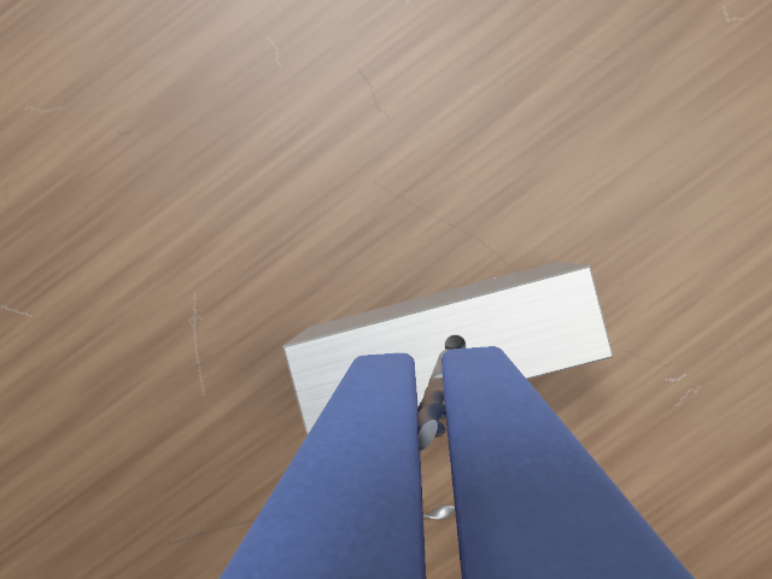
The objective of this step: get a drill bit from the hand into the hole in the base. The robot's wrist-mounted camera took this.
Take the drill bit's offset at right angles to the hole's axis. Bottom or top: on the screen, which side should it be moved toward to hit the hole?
bottom
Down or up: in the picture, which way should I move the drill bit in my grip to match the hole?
down
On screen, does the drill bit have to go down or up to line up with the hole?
Down
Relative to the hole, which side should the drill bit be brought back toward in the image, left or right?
Right
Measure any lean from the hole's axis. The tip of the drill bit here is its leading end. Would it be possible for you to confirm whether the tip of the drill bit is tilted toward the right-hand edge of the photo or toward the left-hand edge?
It is tilted toward the right-hand edge.
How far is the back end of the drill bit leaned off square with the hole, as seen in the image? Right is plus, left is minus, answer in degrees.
-4°
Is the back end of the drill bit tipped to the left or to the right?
left
